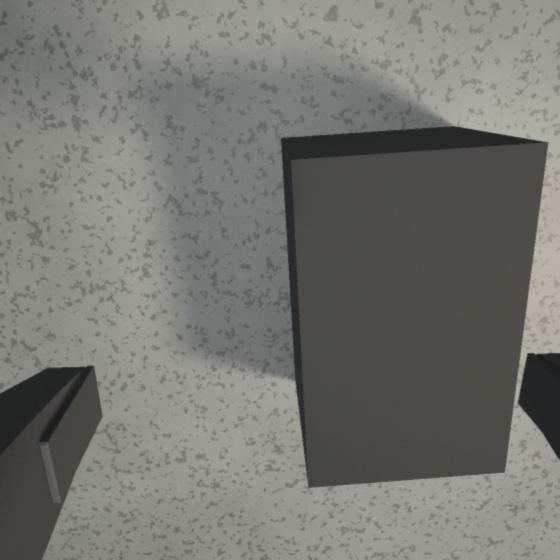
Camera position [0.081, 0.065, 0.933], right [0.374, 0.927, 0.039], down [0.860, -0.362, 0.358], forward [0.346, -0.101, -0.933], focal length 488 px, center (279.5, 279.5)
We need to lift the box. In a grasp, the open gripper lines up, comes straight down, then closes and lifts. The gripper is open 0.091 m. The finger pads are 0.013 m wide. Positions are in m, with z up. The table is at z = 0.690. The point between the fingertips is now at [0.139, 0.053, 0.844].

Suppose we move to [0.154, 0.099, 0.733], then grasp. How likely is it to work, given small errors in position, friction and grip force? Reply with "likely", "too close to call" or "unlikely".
too close to call
